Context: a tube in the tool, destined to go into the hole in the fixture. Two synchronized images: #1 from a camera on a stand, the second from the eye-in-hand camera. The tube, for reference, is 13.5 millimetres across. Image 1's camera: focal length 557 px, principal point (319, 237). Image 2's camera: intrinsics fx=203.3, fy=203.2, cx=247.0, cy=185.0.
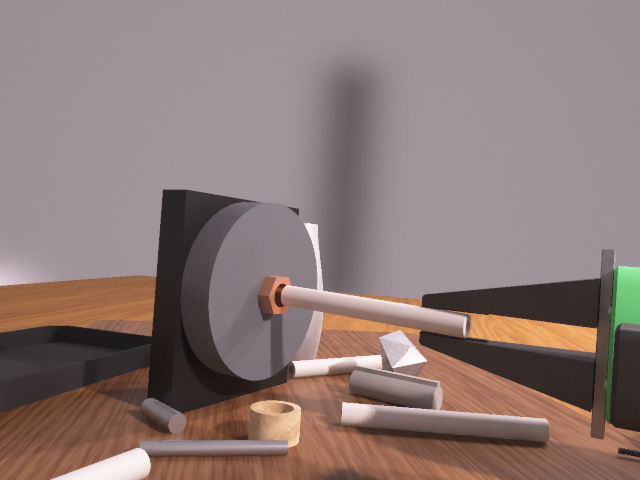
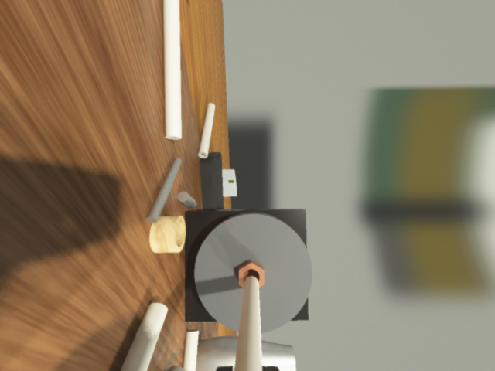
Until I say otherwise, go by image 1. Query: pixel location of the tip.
(286, 295)
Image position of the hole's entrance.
(281, 295)
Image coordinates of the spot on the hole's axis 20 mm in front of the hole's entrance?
(306, 298)
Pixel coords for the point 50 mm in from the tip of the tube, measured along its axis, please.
(351, 306)
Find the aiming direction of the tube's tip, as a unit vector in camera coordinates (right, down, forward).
[-0.84, -0.08, 0.54]
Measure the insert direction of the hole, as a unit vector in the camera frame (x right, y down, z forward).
[-0.85, -0.05, 0.53]
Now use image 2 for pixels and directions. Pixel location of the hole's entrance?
(251, 277)
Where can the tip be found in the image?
(251, 283)
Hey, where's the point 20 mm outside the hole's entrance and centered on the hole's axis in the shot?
(251, 286)
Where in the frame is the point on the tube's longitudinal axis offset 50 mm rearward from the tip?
(250, 313)
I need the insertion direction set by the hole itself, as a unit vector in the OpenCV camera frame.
[0.00, 0.04, 1.00]
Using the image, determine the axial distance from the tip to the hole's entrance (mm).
0.4 mm
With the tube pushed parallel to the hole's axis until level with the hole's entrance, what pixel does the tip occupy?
(251, 283)
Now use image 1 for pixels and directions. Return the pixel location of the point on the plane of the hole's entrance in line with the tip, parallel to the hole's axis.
(286, 295)
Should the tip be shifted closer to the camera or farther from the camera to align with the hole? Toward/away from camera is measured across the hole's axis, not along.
Closer
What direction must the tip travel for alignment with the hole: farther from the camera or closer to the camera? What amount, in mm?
Closer, 5.5 mm
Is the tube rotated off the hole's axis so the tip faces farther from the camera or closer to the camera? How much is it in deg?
Farther, 1°
